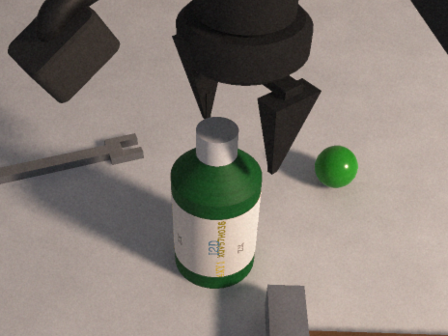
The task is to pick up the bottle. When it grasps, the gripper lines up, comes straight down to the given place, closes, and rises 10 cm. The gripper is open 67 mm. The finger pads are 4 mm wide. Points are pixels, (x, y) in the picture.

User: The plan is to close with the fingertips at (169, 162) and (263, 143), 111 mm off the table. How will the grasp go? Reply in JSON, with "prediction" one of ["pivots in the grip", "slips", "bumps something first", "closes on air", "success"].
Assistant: {"prediction": "success"}
